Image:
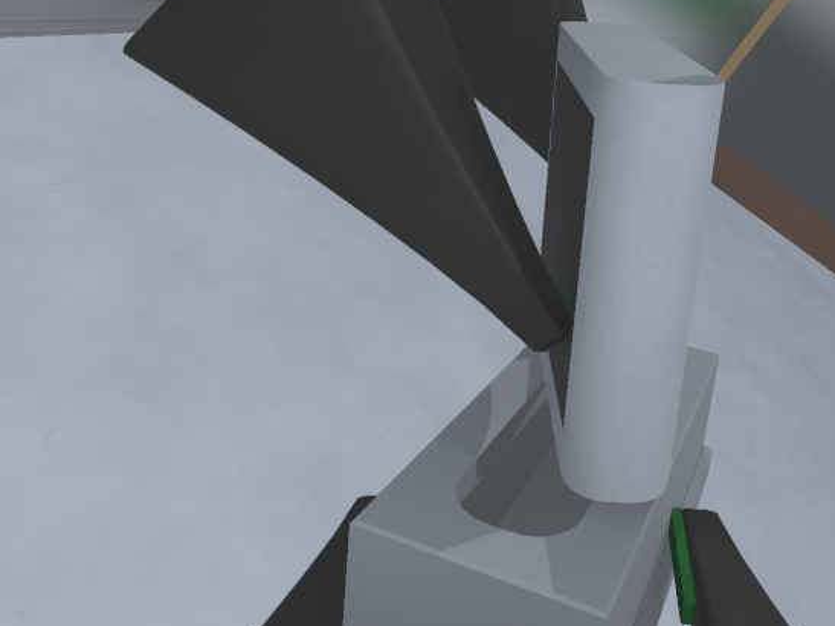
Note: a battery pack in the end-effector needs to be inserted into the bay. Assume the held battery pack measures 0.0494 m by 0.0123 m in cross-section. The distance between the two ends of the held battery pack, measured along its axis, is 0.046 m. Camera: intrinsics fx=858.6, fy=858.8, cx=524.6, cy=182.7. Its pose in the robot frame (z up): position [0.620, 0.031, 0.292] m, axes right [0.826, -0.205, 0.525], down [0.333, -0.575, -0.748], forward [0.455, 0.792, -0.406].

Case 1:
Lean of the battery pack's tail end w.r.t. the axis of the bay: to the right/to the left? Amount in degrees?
1.6° left
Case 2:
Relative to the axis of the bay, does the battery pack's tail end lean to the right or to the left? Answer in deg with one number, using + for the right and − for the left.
-1.6
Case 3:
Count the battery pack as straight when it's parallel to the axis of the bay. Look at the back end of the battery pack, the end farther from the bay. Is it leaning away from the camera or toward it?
Toward it
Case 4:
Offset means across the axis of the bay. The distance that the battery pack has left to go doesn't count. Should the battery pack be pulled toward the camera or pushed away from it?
pulled
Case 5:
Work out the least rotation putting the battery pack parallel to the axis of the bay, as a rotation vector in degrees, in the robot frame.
[-2, 2, -2]
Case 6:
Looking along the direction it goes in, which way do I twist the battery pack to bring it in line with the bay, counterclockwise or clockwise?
Twist it 25.5° clockwise.
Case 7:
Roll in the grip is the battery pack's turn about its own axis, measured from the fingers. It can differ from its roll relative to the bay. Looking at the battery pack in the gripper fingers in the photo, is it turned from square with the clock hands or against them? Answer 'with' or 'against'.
against
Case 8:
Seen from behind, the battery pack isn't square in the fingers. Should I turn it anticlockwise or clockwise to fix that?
clockwise
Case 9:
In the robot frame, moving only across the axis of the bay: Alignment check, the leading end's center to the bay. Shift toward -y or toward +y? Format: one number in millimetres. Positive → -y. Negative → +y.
4.2
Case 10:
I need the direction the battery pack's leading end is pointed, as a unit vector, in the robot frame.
[0.39, -0.30, -0.87]
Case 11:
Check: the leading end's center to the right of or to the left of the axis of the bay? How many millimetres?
1.3 mm right
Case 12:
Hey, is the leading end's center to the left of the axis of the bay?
no
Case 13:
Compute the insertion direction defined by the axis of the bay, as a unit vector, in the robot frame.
[0.34, -0.34, -0.88]
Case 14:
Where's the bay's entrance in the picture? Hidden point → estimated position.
(575, 418)
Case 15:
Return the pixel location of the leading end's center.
(590, 385)
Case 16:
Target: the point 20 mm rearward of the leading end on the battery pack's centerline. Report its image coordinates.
(605, 249)
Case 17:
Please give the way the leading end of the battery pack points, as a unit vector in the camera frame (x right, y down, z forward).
[-0.07, 0.95, 0.29]
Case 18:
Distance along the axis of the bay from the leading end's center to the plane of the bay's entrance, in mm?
2.2 mm
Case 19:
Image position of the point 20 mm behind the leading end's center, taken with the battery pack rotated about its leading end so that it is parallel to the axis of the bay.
(609, 247)
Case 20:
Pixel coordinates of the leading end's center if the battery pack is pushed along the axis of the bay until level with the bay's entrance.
(588, 400)
